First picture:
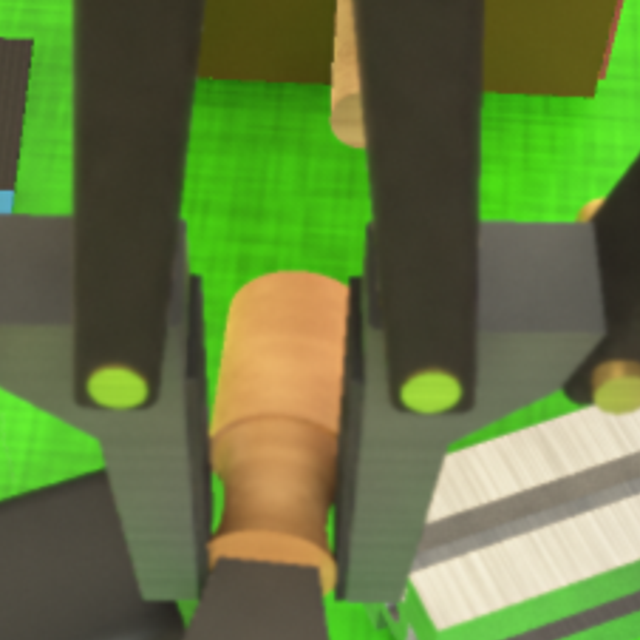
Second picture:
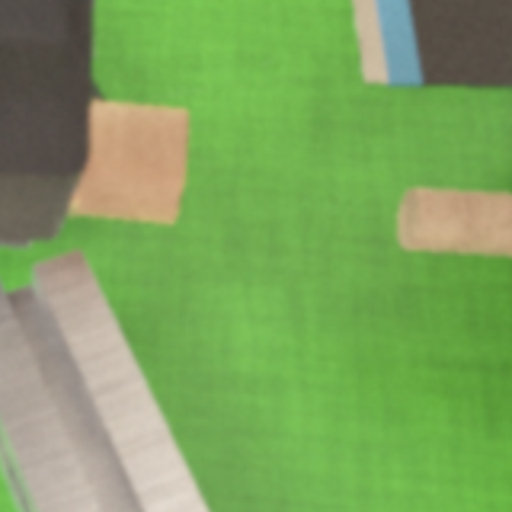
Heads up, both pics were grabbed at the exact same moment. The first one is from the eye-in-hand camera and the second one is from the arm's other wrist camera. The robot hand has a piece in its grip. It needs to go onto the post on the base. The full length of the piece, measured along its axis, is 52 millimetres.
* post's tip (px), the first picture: [364, 120]
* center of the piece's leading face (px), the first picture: [300, 321]
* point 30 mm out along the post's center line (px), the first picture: [356, 323]
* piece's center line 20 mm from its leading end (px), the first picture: [280, 476]
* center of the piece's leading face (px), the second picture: [180, 167]
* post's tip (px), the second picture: [408, 218]
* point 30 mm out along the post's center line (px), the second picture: [182, 204]
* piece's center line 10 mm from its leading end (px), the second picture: [107, 159]
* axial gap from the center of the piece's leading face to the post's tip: 30.2 mm
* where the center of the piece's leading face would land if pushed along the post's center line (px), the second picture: [404, 180]
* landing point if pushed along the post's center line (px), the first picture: [313, 117]
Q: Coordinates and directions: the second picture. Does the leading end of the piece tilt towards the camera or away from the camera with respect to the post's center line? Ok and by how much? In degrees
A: 2° towards
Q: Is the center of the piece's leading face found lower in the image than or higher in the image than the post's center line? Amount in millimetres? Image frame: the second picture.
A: 5.0 mm higher
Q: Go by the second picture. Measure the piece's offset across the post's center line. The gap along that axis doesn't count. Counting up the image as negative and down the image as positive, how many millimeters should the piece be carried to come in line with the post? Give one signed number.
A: +5.0 mm
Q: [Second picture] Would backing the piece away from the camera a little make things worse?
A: Yes
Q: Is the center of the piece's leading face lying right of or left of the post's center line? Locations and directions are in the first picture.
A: left
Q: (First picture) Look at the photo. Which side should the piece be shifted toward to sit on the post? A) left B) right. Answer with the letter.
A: B
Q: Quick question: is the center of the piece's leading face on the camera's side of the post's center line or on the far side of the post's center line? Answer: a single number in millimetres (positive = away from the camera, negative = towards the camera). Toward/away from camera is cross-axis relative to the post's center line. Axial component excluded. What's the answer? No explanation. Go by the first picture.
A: -0.1
